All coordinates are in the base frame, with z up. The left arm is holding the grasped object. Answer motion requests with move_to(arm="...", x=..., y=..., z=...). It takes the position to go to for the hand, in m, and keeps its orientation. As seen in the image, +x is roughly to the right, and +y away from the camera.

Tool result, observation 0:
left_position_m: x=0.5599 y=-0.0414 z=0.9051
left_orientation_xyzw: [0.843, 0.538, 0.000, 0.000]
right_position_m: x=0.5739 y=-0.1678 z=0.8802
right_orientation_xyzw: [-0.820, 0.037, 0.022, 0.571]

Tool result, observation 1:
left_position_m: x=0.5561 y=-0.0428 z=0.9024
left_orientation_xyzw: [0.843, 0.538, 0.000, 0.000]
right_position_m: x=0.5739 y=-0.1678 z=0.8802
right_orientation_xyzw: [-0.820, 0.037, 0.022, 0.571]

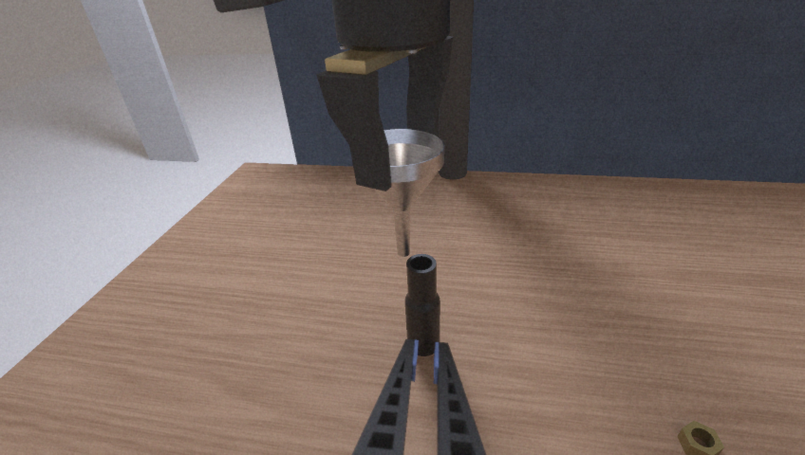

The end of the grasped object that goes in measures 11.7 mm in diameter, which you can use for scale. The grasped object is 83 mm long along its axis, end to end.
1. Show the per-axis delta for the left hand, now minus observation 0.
x=-0.0038 y=-0.0014 z=-0.0027
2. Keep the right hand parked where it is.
move_to(arm="right", x=0.5739, y=-0.1678, z=0.8802)
